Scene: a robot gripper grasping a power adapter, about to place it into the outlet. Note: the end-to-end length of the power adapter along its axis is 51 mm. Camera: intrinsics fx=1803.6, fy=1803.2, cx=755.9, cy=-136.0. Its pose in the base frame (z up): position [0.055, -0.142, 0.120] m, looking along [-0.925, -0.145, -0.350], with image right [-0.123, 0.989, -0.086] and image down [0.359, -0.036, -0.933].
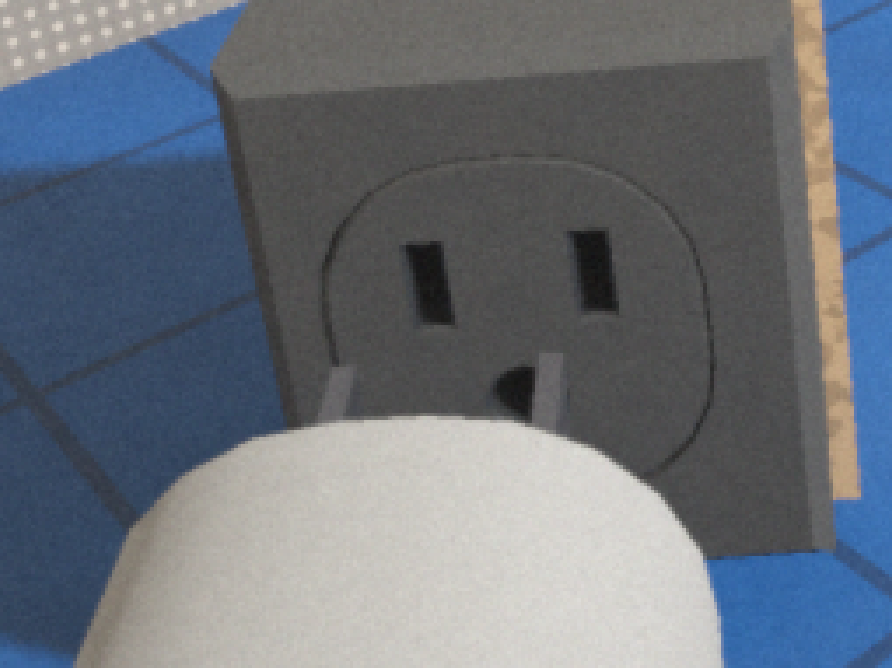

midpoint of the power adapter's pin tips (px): [462, 466]
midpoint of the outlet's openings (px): [519, 338]
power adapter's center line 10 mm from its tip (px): [443, 578]
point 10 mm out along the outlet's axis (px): [503, 421]
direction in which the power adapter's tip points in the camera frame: [-0.04, -0.34, 0.94]
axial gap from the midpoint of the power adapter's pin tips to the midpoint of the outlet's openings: 24.1 mm
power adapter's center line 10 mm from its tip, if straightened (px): [437, 580]
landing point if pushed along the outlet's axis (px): [508, 255]

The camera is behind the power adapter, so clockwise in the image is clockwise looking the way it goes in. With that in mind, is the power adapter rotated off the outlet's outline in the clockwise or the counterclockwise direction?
It's rotated off in the clockwise direction.

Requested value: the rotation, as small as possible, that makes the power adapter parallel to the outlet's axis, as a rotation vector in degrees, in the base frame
[0, 0, -2]

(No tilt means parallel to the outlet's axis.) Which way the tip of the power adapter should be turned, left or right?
It should be turned to the right.

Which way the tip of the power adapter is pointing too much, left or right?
It points too much to the left.

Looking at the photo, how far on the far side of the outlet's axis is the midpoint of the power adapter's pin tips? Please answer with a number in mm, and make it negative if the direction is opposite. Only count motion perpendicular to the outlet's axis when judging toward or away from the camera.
-7.2

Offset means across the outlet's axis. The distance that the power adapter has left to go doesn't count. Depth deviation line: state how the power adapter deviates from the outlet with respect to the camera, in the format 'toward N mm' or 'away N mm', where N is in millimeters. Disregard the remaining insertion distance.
toward 7.2 mm

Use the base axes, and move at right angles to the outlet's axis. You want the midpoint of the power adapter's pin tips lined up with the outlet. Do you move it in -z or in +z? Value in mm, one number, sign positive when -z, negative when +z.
+7.5

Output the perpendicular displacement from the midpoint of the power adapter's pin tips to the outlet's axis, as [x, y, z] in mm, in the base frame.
[0.0, -0.1, -7.5]
